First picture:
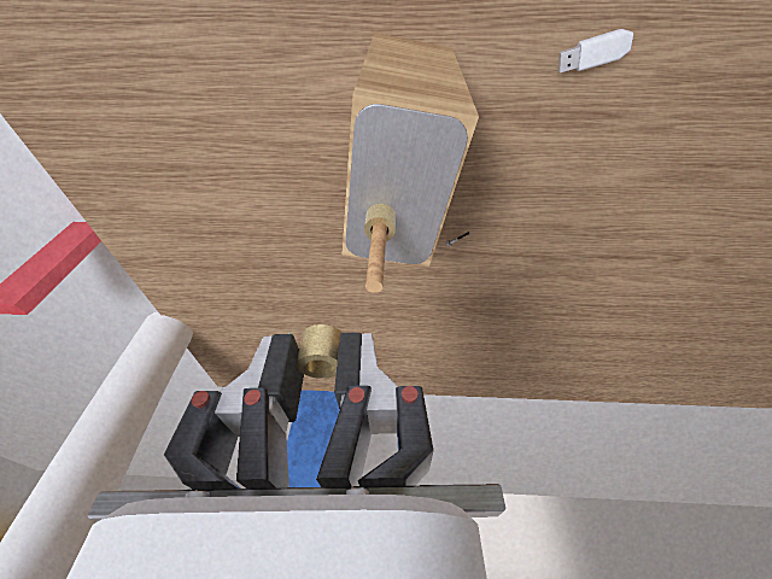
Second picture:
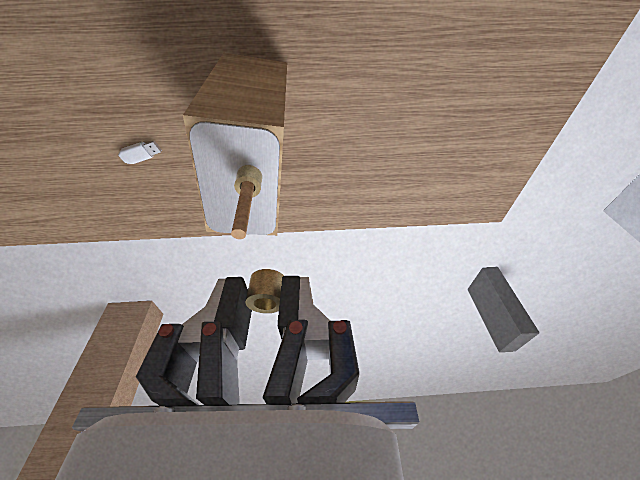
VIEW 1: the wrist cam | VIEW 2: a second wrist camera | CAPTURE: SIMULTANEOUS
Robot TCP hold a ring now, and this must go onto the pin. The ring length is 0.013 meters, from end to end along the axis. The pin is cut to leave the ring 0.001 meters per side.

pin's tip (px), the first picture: (374,286)
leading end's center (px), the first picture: (323,336)
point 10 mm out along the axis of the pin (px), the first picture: (372,304)
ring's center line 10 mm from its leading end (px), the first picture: (320,360)
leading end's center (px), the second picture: (268,279)
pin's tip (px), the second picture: (238,234)
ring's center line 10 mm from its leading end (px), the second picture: (265,298)
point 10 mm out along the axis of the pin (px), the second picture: (235,249)
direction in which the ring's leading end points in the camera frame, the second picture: [-0.01, -0.73, 0.68]
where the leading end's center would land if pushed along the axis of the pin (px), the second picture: (271,234)
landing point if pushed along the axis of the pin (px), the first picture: (335,283)
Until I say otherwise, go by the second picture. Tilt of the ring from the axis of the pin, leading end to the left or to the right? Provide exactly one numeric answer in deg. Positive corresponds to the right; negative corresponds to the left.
3.1
